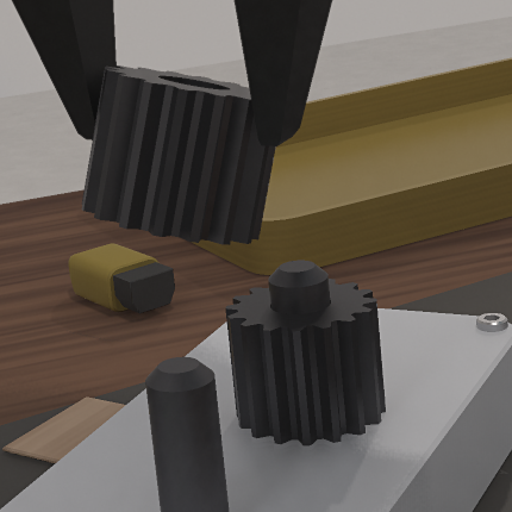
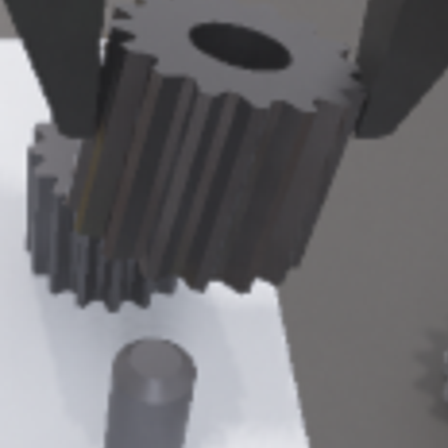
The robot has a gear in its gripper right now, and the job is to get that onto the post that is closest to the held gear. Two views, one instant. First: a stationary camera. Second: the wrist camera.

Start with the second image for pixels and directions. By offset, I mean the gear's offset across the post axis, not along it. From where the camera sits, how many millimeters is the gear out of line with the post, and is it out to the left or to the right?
0.9 mm, to the right
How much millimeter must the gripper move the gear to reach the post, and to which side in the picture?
0.9 mm to the left
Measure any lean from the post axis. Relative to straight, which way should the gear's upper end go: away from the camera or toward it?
Its upper end should go toward the camera.
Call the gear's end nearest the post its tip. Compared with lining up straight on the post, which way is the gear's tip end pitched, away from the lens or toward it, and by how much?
Toward the lens, 15°
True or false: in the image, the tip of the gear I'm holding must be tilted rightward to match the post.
True
